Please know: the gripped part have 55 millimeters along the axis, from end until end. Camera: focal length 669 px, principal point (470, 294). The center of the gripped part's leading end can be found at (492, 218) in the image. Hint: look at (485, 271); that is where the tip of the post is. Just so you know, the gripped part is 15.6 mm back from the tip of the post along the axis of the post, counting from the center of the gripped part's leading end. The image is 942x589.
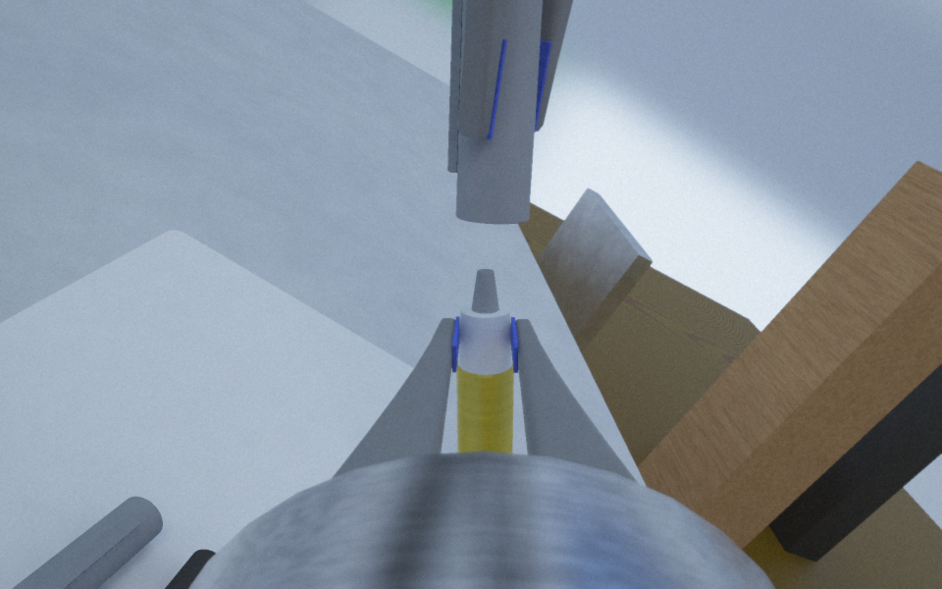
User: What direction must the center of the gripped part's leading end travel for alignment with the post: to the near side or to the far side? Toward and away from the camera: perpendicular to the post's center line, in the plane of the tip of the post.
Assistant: Far side
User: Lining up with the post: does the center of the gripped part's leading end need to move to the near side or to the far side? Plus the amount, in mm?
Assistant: 4 mm to the far side
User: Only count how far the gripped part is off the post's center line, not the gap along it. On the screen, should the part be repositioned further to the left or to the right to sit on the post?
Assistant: It should be repositioned further to the left.
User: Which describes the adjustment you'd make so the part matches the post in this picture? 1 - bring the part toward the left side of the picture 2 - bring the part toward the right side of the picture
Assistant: 1
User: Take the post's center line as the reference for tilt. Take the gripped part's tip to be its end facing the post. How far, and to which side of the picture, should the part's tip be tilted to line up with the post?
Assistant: 2° to the right
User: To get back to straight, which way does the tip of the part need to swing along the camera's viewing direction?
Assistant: Away from the camera
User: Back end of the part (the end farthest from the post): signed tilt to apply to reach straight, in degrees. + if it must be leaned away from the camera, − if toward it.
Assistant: -3°
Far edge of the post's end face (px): (485, 268)
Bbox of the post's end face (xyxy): [477, 268, 493, 273]
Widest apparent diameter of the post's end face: 17 px
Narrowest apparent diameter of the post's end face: 5 px
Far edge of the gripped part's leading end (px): (492, 212)
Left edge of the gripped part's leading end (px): (455, 216)
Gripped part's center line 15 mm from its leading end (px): (495, 158)
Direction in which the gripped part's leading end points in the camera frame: [-0.04, 0.96, 0.27]
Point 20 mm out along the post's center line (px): (485, 197)
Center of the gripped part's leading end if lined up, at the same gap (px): (485, 214)
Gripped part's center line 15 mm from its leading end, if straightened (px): (492, 158)
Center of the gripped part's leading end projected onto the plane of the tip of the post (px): (492, 276)
